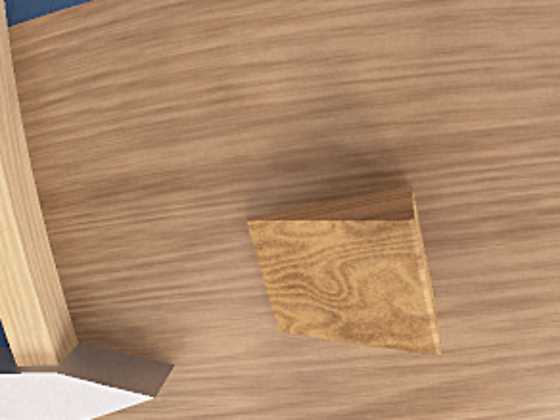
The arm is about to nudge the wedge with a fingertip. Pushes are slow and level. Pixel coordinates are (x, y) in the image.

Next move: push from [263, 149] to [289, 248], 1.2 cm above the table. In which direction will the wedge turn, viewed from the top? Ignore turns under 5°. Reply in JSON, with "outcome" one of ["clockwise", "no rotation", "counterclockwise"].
{"outcome": "counterclockwise"}
